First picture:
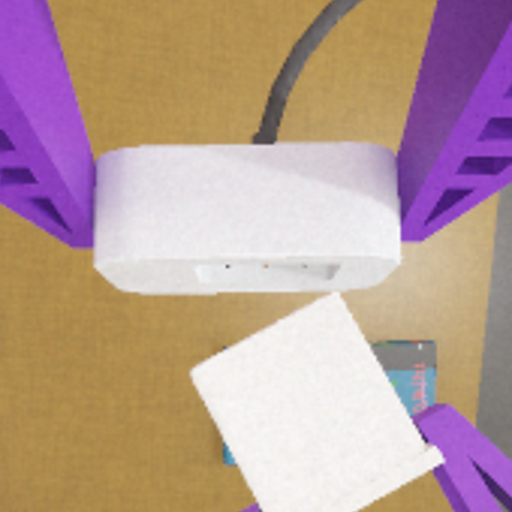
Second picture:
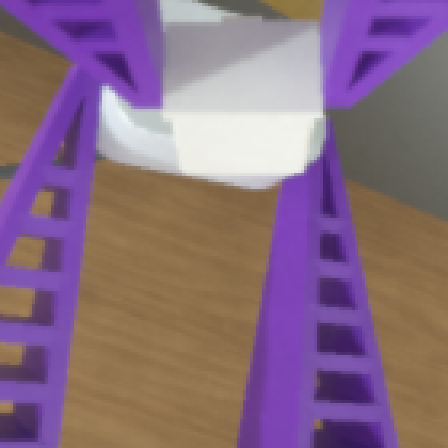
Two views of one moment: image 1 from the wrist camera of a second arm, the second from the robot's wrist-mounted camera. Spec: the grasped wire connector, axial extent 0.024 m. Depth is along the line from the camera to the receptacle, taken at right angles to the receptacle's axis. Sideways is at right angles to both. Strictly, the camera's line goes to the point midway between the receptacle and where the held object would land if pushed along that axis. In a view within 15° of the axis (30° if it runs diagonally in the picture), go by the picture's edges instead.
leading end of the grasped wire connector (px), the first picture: (262, 334)
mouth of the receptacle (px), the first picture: (266, 273)
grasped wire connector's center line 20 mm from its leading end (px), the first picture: (337, 470)
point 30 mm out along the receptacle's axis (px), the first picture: (271, 474)
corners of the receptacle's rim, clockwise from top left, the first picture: (193, 265), (342, 262), (331, 281), (200, 283)
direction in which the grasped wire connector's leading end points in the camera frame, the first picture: [-0.48, -0.87, 0.13]
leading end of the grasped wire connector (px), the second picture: (242, 135)
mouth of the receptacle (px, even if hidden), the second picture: (212, 85)
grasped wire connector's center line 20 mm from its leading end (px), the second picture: (242, 79)
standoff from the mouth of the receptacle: 10.8 mm
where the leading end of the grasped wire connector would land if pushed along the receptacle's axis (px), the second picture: (215, 155)
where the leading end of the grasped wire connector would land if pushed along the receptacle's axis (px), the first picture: (260, 254)

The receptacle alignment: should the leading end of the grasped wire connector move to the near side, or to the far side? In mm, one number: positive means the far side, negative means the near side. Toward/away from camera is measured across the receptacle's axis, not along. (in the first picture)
14.1

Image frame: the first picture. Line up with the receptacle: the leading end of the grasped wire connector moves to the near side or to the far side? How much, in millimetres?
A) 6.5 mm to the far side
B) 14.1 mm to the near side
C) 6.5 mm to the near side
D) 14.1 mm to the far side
D

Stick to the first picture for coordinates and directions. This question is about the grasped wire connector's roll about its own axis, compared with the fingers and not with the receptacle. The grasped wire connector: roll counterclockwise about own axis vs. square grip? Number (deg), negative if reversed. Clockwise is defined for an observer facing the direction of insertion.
0.0

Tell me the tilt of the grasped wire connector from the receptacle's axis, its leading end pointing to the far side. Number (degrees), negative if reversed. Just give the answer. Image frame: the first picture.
-1.6

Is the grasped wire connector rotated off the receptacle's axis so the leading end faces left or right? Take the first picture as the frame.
left

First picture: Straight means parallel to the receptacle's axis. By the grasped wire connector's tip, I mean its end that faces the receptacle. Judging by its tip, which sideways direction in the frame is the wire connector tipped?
Left

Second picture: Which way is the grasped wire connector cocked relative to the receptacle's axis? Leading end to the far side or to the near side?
far side

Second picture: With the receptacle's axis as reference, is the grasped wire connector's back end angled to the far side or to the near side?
near side

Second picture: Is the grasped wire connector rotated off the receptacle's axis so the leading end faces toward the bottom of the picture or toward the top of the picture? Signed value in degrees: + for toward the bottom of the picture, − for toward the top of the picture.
20.6
